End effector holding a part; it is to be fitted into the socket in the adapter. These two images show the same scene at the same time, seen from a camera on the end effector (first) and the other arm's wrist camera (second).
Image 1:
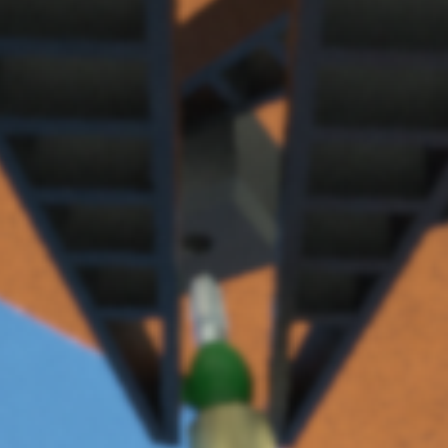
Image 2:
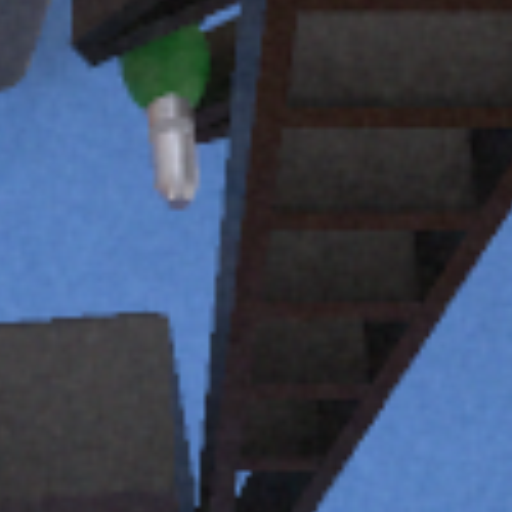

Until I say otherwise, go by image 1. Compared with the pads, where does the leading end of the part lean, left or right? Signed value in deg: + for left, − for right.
10
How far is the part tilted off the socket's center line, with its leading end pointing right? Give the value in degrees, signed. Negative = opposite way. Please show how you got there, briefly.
Leading end at [202, 281]
10 mm back along its center line: [215, 358]
If it were straight, that would be at [206, 358]
The difference has a component of 9.4 px right
At about 9.51 px/mm, that's 9.4 / 9.51 = 1.0 mm
Its back end leans asin(1.0 / 10) = 6° that way, so its leading end points left
=> -6
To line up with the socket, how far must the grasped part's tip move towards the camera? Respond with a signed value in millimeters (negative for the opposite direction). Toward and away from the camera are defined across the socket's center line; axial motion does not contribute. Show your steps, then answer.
Image 1: leading end at [202, 281], socket at [196, 244]
Image 2: leading end at [179, 203], socket at [88, 369]
Let g be the gap along the axis, d the offset away from image 1's camera, and s the offset to the right in image 1
s ≈ 0.5 mm
In image 1 it looks 4.0 mm out along the axis: 0.8 g + 0.6 d = 4.0
In image 2 it looks 12.8 mm out along the axis: 0.85 g - 0.28 d + 0.44 s = 12.8
Solving: g = 11.8 mm, d = -9.1 mm
=> -9.1
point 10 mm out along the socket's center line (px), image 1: [199, 314]
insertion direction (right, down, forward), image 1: [-0.06, -0.86, 0.51]
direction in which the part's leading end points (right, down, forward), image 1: [-0.15, -0.85, 0.50]
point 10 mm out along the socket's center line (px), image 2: [86, 262]
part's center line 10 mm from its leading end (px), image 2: [167, 95]
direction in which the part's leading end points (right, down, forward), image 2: [0.07, 0.93, -0.37]
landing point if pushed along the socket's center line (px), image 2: [184, 330]
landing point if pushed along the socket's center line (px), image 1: [198, 196]
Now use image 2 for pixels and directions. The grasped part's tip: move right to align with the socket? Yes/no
no
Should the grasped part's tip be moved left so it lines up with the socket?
yes
